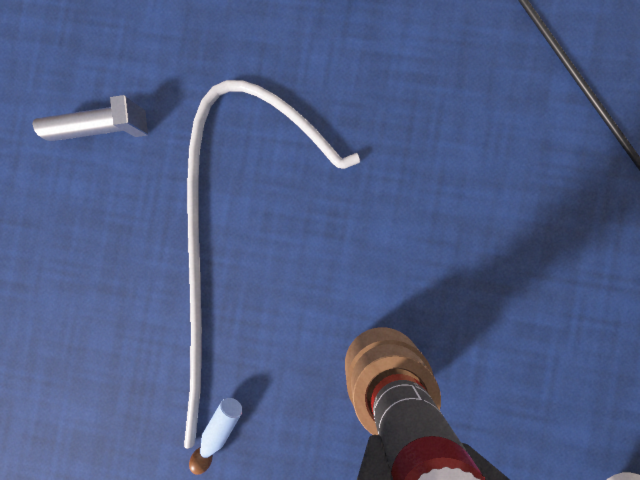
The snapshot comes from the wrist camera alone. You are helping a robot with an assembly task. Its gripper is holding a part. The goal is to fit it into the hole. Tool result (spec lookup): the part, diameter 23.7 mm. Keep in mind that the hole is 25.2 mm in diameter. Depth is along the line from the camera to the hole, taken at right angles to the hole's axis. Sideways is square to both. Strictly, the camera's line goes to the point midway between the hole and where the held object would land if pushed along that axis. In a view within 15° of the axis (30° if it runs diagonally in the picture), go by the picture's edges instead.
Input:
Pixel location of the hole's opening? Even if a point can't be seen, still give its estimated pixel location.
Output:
(396, 399)

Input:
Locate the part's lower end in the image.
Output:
(398, 400)

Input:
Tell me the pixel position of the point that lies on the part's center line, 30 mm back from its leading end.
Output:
(426, 461)

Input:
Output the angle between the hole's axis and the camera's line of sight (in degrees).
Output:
34°

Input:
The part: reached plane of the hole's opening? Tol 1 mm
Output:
yes

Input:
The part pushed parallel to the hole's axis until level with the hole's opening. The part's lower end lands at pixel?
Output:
(398, 399)

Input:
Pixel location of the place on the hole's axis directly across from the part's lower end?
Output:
(397, 400)

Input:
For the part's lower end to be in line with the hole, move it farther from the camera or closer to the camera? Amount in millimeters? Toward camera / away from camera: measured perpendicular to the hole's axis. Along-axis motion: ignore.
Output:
0 mm

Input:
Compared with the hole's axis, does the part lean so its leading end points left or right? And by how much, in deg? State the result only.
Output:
left, 1°

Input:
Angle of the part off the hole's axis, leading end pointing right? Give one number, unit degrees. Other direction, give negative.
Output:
-1

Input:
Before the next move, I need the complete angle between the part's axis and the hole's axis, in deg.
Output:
1°
